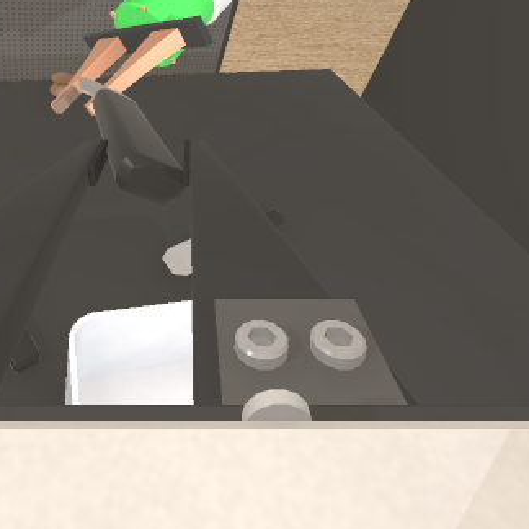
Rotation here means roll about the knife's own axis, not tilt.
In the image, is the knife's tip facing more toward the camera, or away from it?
Away
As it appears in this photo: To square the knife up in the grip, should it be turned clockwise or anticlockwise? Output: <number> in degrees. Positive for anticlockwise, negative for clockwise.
28
